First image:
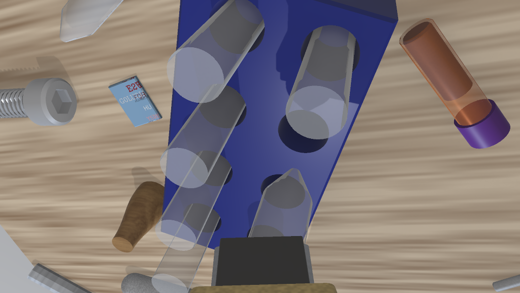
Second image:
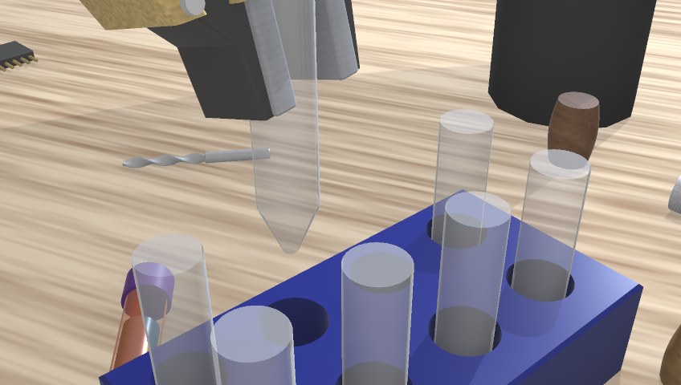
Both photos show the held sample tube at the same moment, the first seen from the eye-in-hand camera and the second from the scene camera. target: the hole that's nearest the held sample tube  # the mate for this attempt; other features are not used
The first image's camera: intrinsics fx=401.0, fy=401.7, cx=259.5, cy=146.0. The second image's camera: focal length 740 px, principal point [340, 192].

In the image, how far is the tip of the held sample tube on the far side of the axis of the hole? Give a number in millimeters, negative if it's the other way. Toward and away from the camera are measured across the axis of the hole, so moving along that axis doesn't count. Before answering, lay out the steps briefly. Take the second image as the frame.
The second image: tip at [290, 249], hole at [293, 321]
The first image: tip at [294, 172], hole at [303, 132]
Let g be the gap along the axis, d the offset away from the second image's camera, and s the offset to the right in the second image
s ≈ 0.4 mm
In the second image it looks 18.7 mm out along the axis: 0.74 g + 0.67 d = 18.7
In the first image it looks 0.7 mm across the axis (right is positive): 0.78 d - 0.62 s = 0.7
Solving: g = 24.2 mm, d = 1.2 mm
So: 1.2

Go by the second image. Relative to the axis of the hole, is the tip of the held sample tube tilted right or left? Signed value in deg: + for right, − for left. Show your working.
Tip at [290, 249]
50 mm back along its center line: [281, 73]
If it were straight, that would be at [281, 73]
The difference has a component of 0.0 px left
At about 4.4 px/mm, that's 0.0 / 4.4 = 0.0 mm
Its back end leans asin(0.0 / 50) = 0° that way
So: 0

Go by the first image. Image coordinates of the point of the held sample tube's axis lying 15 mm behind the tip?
[286, 202]

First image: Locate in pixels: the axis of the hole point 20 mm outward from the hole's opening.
[295, 162]

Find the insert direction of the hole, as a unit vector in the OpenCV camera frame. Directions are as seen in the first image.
[0.23, -0.57, 0.79]

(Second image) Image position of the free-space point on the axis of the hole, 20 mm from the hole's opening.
[290, 264]

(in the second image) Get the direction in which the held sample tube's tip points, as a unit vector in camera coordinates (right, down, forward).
[0.01, 0.84, 0.54]

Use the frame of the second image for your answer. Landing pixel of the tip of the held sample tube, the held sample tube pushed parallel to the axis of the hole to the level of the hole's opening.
[294, 318]

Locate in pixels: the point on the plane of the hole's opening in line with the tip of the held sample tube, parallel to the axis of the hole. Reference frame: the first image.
[304, 134]
